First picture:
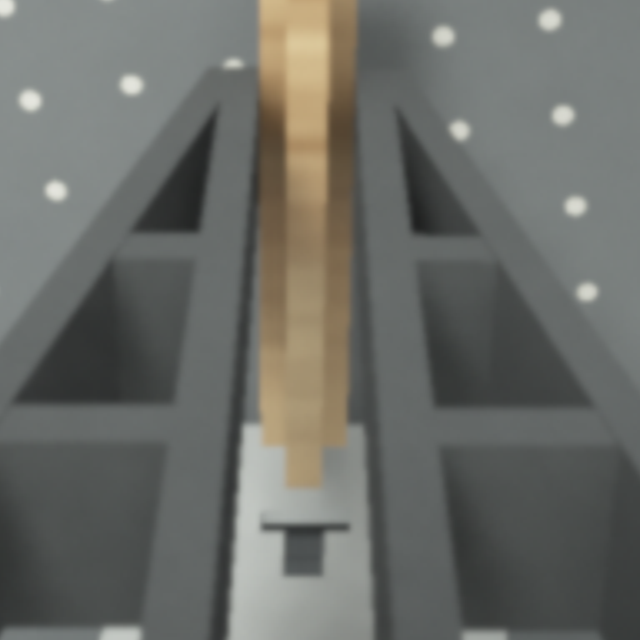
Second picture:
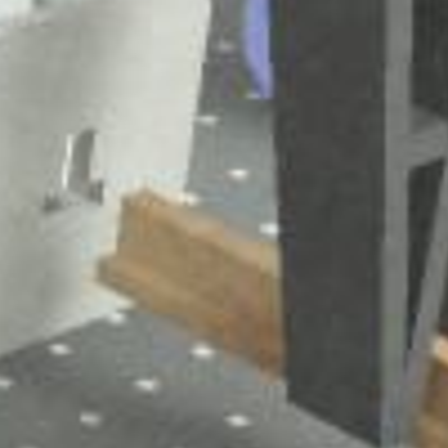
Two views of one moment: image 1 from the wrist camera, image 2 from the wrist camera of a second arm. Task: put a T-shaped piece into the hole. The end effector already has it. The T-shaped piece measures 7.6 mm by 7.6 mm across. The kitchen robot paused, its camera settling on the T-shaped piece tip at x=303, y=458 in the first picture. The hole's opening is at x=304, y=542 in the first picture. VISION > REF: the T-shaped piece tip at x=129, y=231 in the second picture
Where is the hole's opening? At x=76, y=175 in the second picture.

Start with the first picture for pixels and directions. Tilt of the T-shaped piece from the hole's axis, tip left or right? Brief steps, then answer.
Tip at x=303, y=458
30 mm back along its center line: x=306, y=153
If it were straight, that would be at x=290, y=153
The difference has a component of 16.1 px right
At about 12.51 px/mm, that's 16.1 / 12.51 = 1.3 mm
Its back end leans asin(1.3 / 30) = 2° that way, so its tip points left
=> Left

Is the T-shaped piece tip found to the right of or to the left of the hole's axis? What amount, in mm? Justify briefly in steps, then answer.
Tip at x=303, y=458, hole at x=304, y=542
Gap along the axis ≈ 6.7 mm
Pushed straight in, it lands at x=306, y=519
Its miss has a component of 2.9 px right
Scale that way ≈ 11.33 px/mm
Offset = 2.9 / 11.33 = 0.3 mm
=> 0.3 mm right

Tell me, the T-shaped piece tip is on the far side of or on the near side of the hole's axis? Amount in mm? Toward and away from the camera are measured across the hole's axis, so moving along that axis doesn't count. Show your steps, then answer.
The first picture: tip at x=303, y=458, hole at x=304, y=542
The second picture: tip at x=129, y=231, hole at x=76, y=175
Let g be the gap along the axis, d the offset away from the first picture's camera, and s the offset to the right in the first picture
s ≈ 0.3 mm
In the first picture it looks 6.8 mm out along the axis: 0.73 g + 0.68 d = 6.8
In the second picture it looks 2.5 mm across the axis (down is positive): 0.84 d + 0.55 s = 2.5
Solving: g = 6.7 mm, d = 2.8 mm
=> 2.8 mm to the far side
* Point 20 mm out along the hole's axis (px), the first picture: x=295, y=350
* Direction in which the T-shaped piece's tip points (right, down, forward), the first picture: [-0.01, 0.93, 0.36]
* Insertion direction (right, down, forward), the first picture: [0.03, 0.93, 0.36]
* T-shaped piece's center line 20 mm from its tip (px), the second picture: x=300, y=320
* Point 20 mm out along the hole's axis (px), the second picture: x=251, y=257
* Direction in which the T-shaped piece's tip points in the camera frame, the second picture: [-0.70, -0.43, 0.57]
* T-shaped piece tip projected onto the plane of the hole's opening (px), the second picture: x=72, y=204

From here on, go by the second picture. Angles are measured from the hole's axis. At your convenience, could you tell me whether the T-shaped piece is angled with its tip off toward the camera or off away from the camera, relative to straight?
Away
